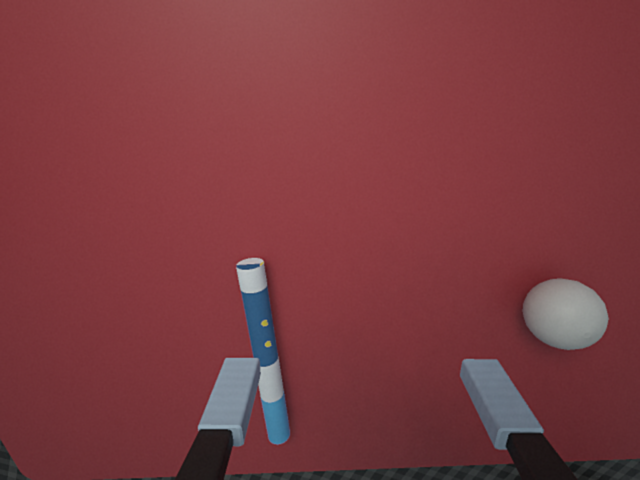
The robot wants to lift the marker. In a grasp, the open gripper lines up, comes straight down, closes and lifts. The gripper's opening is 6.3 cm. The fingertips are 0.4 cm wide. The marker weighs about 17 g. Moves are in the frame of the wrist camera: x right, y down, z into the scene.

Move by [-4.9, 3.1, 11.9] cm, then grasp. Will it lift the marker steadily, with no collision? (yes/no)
yes

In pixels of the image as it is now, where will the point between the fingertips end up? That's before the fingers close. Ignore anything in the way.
[264, 347]

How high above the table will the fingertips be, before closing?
0.6 cm
